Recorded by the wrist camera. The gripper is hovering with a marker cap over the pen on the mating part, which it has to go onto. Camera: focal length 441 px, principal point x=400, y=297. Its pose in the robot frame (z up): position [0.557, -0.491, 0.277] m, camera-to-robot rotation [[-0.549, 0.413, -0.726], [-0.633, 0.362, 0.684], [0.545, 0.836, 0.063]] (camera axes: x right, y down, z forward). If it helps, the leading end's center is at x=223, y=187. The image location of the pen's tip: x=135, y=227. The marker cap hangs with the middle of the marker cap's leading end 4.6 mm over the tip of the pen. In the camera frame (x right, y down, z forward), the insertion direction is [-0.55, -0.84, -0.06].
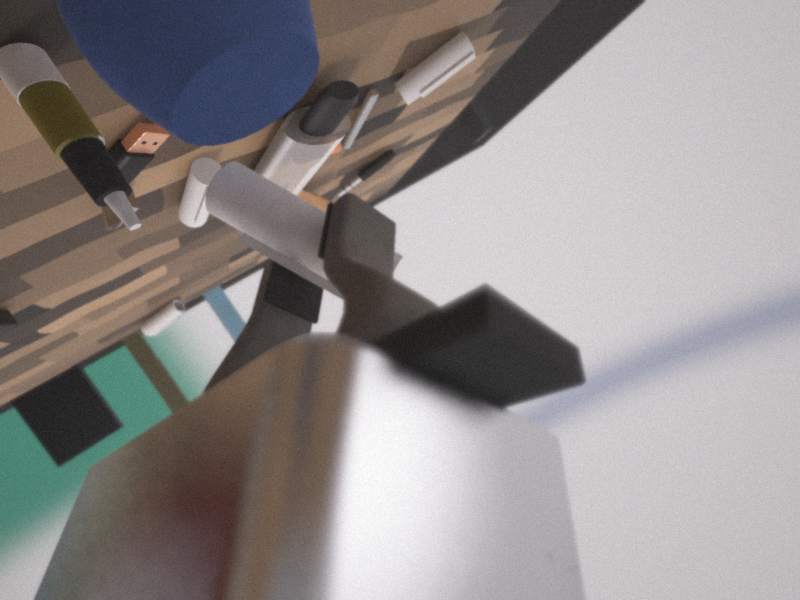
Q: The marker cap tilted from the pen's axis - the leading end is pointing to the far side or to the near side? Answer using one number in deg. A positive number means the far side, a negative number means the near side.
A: 12
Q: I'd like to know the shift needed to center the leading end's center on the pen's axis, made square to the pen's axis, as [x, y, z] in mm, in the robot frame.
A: [16.3, 19.7, 0.0]
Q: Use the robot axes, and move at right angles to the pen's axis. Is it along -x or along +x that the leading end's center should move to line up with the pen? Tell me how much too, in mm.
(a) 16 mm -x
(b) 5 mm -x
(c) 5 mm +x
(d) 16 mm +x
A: d
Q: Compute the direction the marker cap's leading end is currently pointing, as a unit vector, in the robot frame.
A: [0.28, 0.37, -0.89]
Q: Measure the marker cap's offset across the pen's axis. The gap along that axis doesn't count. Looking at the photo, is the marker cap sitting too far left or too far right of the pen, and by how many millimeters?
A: Too far right, 24 mm
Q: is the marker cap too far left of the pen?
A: no
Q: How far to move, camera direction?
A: 9 mm away from the camera.
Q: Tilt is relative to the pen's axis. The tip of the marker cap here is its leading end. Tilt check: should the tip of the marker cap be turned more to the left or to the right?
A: right
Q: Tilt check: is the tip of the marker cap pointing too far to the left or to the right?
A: left
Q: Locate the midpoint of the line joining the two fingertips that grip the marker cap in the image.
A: x=326, y=242
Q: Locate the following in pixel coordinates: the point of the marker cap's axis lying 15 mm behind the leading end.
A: x=273, y=216
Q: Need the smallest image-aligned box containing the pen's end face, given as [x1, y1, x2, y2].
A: [129, 223, 141, 230]
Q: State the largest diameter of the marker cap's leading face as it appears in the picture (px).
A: 58
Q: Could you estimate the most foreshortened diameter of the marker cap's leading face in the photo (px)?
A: 27
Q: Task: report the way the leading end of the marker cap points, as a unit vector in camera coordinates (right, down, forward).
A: [-0.87, -0.49, 0.00]
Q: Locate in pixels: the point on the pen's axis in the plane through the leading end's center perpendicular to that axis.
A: x=145, y=241
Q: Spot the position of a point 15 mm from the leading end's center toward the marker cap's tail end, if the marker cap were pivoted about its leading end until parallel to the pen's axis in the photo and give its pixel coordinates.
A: x=256, y=236
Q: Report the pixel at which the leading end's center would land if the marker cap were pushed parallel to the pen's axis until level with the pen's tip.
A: x=213, y=172
